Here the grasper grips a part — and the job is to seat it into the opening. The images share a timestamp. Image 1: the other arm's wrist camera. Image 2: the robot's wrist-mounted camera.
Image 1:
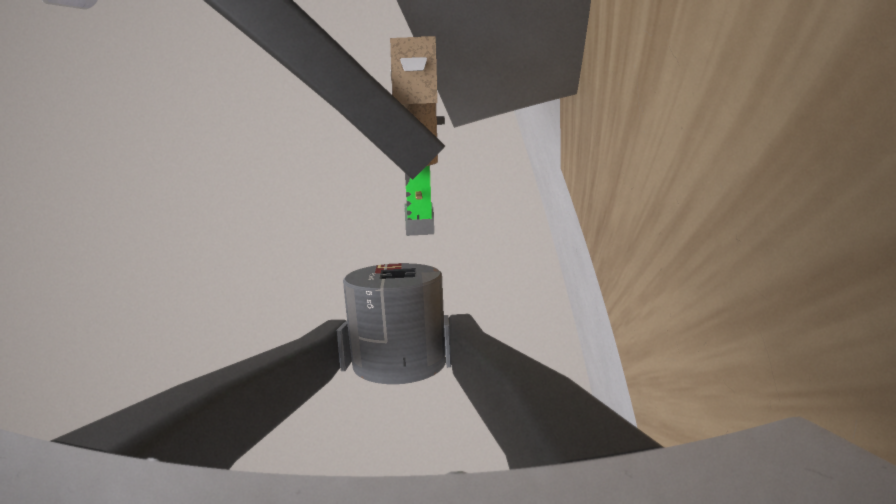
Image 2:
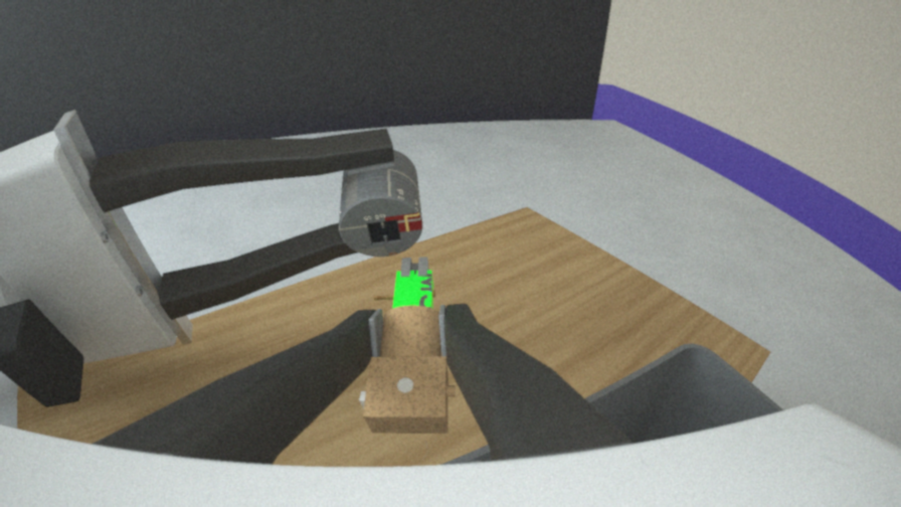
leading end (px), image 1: (419, 231)
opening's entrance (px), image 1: (398, 273)
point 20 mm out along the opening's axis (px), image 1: (394, 213)
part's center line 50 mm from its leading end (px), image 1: (413, 86)
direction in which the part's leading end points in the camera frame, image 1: [0.03, 0.94, 0.33]
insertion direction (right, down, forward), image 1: [0.04, 0.98, 0.21]
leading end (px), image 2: (416, 265)
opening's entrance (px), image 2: (384, 232)
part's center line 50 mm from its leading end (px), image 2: (409, 382)
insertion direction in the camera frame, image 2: [-0.12, -0.73, 0.67]
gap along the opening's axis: 11.9 mm
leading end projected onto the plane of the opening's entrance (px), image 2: (414, 243)
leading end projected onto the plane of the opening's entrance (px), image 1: (421, 264)

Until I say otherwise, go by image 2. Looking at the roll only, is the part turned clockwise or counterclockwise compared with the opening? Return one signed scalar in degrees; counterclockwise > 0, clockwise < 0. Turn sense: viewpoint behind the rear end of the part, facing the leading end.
0

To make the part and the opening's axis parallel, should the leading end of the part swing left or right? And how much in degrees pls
left, 7°

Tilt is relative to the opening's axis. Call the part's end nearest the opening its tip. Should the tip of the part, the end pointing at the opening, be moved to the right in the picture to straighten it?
No

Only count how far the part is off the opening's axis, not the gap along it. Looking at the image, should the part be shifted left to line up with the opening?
Yes

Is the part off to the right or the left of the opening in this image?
The right

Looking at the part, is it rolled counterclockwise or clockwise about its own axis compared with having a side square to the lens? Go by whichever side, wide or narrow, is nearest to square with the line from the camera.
counterclockwise

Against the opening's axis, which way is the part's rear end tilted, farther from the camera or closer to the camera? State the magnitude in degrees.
farther, 1°

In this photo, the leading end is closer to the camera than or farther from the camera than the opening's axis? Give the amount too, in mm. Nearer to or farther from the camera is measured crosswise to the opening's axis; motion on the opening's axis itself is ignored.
farther, 7.1 mm

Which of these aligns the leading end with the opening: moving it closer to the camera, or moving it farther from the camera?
closer

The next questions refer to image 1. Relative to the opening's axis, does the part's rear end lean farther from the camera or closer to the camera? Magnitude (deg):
closer, 7°

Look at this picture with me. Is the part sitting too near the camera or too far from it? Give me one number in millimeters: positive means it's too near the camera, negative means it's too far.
-10.8 mm

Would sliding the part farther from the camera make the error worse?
Yes
